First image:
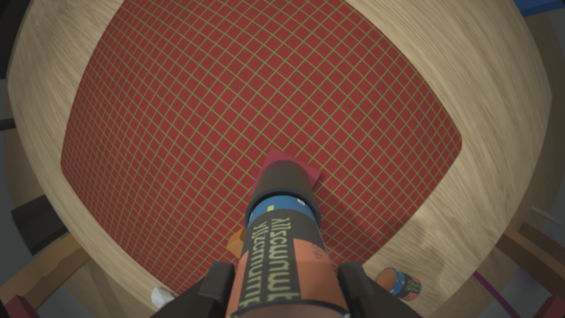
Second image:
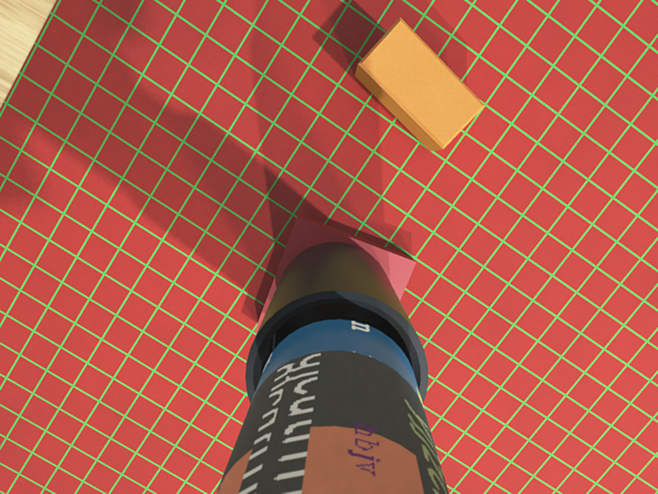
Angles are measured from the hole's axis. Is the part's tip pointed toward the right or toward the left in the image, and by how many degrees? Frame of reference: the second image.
Toward the right, 2.4°

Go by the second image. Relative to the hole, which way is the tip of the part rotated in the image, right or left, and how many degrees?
Right, 2.4 degrees

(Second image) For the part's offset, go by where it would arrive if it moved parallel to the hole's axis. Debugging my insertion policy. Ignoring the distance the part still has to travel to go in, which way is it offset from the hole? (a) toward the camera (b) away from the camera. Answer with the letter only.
b

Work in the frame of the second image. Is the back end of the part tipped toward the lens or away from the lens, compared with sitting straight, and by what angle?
Away from the lens, 1.9°

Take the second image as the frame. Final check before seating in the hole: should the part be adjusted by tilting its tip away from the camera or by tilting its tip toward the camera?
It should be adjusted by tilting its tip 1.9° away from the camera.
